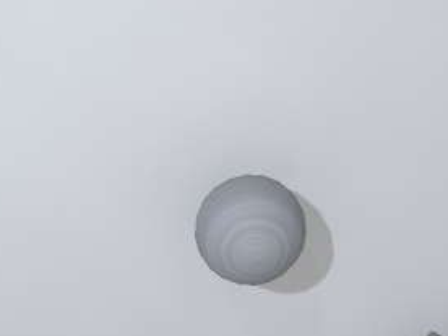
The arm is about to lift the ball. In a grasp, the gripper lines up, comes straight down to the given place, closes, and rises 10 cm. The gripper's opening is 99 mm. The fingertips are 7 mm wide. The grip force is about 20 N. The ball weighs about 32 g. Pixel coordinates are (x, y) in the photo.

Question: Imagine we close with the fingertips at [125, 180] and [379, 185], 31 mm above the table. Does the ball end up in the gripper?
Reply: No
